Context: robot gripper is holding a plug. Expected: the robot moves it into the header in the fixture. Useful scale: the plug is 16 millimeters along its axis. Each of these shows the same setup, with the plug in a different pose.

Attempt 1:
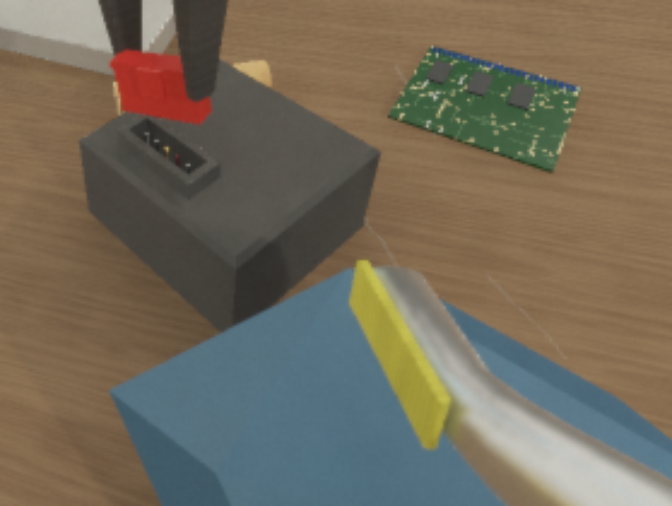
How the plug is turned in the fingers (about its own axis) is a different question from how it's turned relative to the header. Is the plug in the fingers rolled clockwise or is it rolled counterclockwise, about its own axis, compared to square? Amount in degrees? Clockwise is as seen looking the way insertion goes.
18 degrees counterclockwise
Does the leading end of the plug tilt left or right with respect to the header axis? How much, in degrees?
7 degrees right
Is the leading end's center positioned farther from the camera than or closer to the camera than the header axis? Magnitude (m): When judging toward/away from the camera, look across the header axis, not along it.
0.0001 m closer

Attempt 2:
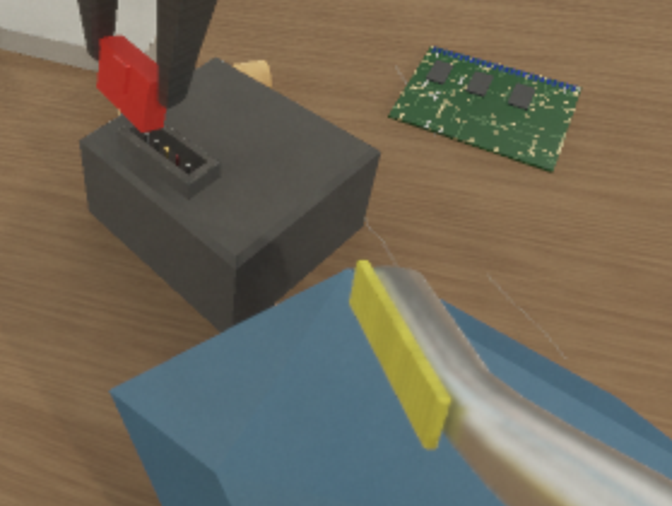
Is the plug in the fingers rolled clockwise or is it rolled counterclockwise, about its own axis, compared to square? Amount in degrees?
10 degrees clockwise
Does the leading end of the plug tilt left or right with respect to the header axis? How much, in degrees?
10 degrees left
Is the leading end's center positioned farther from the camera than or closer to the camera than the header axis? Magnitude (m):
0.0021 m farther

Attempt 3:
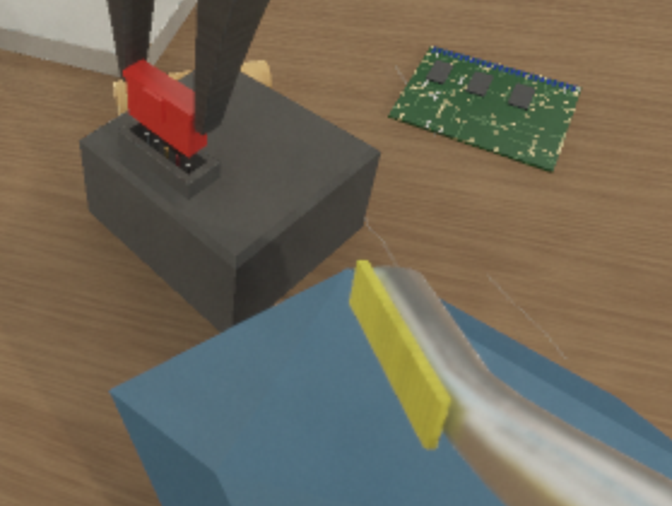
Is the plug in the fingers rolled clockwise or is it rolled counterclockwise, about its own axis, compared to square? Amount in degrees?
0 degrees
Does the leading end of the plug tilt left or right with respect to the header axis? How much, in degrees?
0 degrees
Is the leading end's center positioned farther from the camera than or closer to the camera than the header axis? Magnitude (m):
0.0000 m

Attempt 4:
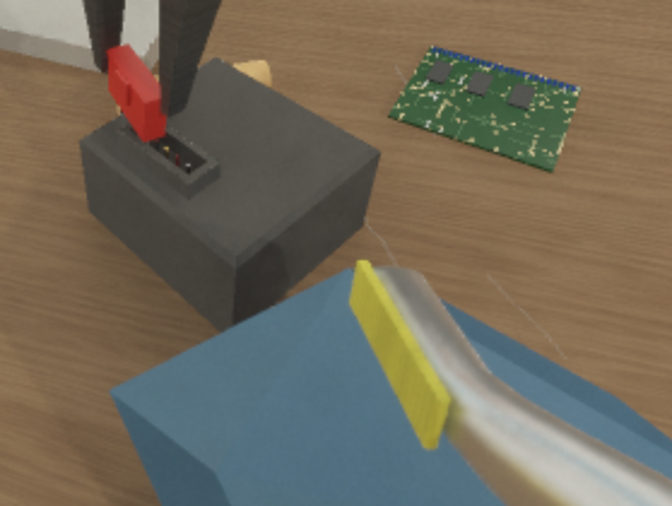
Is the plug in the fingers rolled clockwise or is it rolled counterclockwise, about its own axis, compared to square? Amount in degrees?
16 degrees clockwise
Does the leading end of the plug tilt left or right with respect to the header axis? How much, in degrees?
3 degrees left
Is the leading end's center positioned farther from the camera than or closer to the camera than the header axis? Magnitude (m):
0.0114 m farther

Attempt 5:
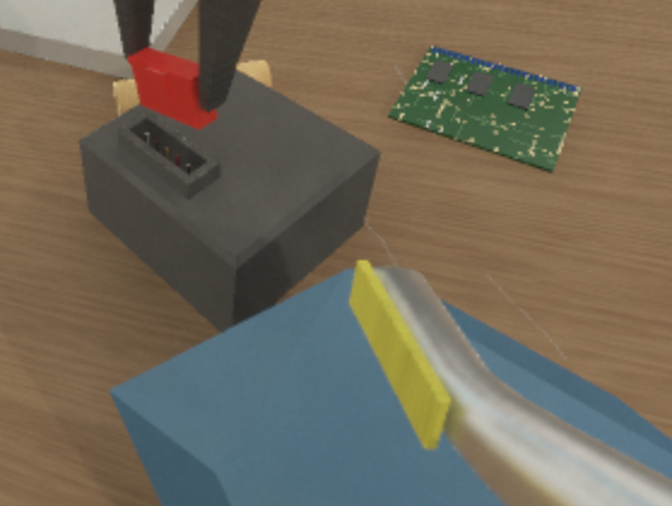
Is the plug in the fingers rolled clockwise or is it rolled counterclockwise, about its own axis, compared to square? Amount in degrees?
0 degrees
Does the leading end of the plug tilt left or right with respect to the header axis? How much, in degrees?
9 degrees right
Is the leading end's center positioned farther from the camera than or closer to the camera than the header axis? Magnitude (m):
0.0034 m farther

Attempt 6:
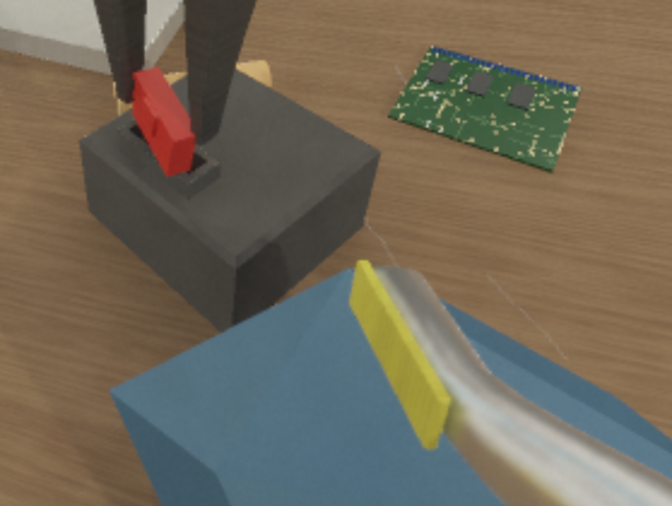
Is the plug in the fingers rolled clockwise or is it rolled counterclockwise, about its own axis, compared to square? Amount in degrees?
21 degrees clockwise
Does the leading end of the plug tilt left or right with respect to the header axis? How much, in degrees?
7 degrees left
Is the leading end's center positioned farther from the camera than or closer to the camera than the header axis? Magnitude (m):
0.0018 m closer

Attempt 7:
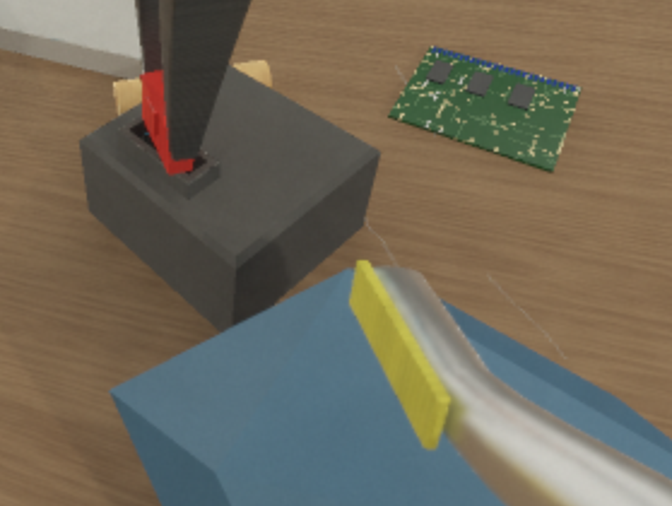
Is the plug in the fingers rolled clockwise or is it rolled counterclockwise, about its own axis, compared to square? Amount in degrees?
5 degrees counterclockwise
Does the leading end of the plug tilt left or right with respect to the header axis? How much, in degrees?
2 degrees left
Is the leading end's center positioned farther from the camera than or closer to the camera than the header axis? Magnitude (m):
0.0001 m closer

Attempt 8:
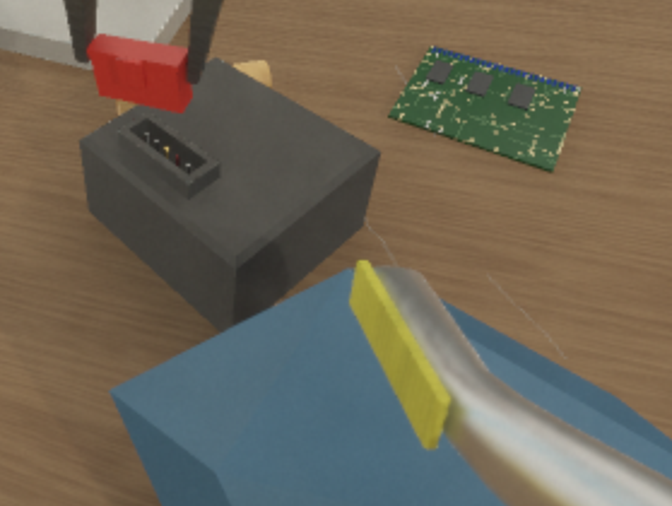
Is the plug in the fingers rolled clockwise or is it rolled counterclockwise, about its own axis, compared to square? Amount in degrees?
10 degrees clockwise
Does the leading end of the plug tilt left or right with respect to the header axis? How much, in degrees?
6 degrees right
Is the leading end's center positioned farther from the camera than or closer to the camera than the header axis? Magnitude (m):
0.0024 m closer
